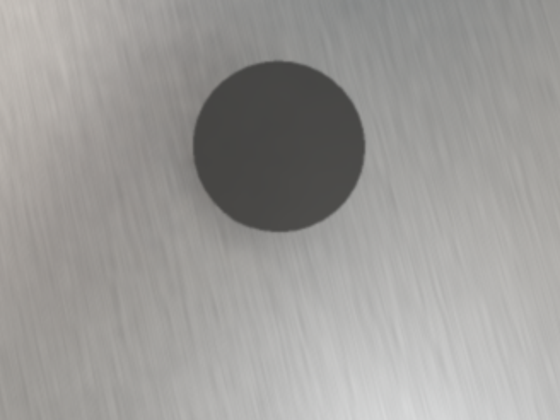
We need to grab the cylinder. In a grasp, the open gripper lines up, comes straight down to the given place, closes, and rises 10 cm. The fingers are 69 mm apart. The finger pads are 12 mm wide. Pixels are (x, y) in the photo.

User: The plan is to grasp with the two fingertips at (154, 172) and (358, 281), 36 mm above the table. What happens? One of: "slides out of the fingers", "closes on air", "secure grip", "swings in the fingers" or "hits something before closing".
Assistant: slides out of the fingers
